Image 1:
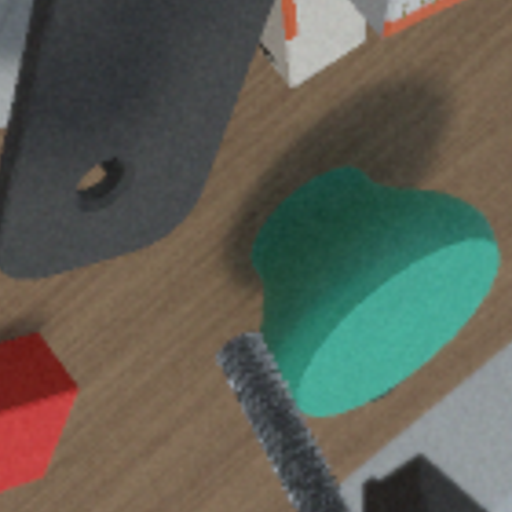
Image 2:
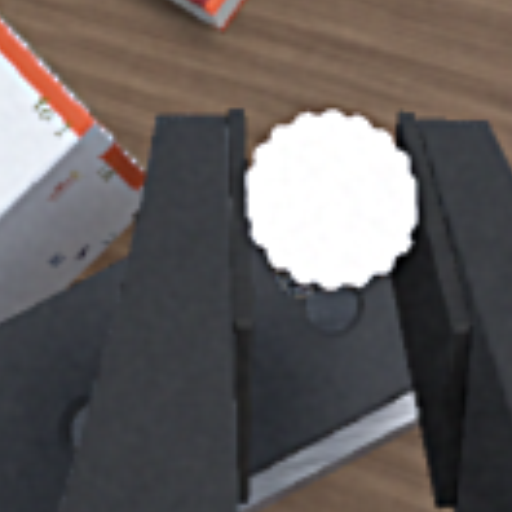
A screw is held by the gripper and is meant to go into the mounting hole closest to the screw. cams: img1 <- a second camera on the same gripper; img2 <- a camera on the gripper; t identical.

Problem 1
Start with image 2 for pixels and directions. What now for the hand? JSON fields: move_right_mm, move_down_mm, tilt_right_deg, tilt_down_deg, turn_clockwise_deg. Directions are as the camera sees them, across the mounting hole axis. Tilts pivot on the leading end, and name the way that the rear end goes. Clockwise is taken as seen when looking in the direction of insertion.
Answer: {"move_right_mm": 0.9, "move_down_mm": 0.1, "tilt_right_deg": -10, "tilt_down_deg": -1, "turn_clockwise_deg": 0}
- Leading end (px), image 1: (237, 344)
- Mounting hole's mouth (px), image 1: (105, 185)
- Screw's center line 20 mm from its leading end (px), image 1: (317, 499)
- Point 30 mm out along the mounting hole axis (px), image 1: (251, 374)
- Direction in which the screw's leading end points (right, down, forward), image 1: [-0.45, -0.88, 0.16]
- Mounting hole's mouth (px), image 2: (330, 302)
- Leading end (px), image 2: (298, 270)
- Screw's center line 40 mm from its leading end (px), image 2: (330, 199)
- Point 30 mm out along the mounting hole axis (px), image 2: (302, 264)
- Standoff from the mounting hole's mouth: 26.2 mm
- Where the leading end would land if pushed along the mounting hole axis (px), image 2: (323, 302)
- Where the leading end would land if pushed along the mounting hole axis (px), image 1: (109, 179)
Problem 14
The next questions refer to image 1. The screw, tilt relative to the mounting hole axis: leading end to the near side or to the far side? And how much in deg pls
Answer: Near side, 4°
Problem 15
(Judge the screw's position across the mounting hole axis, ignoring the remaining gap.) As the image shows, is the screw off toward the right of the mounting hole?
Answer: Yes
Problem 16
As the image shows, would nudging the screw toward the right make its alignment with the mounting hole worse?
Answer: Yes
